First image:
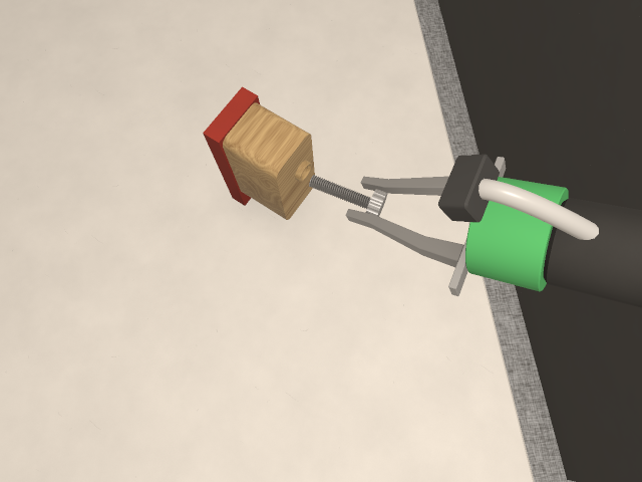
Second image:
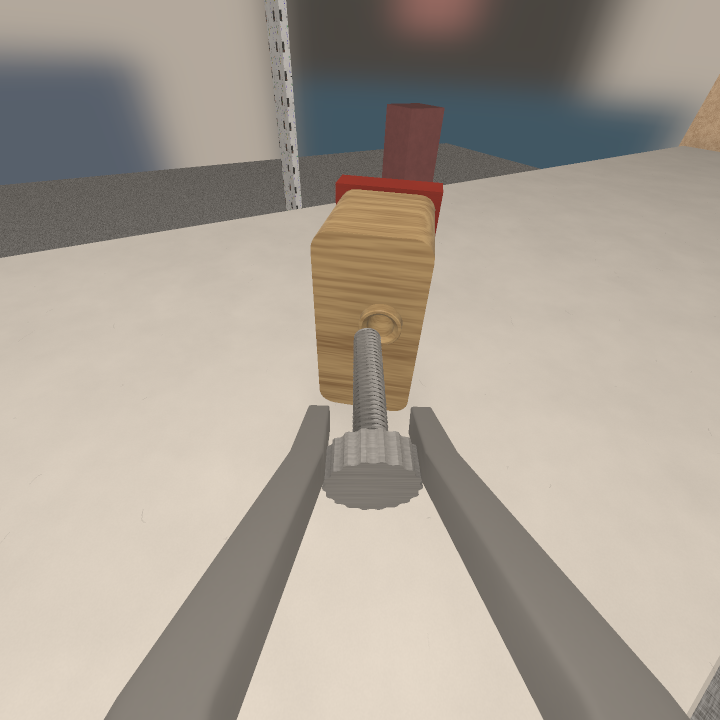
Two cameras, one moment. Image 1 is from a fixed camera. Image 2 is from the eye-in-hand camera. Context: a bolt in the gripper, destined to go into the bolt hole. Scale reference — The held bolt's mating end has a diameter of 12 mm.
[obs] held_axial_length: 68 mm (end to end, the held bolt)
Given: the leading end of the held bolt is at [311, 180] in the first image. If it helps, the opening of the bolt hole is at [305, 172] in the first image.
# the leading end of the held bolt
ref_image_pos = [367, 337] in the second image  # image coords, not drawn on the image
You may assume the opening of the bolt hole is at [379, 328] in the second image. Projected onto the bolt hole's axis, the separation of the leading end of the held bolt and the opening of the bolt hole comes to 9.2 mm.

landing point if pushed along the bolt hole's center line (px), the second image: [370, 325]
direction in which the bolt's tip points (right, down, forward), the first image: [-0.91, -0.38, 0.16]

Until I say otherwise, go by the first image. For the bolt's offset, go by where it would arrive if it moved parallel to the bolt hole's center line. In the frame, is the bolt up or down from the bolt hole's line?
It's down from the line in the frame.

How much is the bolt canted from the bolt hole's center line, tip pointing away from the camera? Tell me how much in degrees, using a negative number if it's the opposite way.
-4
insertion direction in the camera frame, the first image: [-0.83, -0.52, 0.21]
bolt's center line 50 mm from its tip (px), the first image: [362, 200]
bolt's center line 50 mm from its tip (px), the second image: [370, 435]
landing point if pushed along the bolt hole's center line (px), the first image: [303, 175]

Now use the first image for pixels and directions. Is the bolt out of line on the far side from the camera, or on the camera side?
On the camera side, 3 mm.

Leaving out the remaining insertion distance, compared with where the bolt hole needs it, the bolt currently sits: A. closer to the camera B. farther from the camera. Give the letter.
A
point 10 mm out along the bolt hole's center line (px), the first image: [315, 178]

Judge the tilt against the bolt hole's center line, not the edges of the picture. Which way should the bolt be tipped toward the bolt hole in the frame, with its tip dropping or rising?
rising

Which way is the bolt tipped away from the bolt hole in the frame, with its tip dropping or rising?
dropping
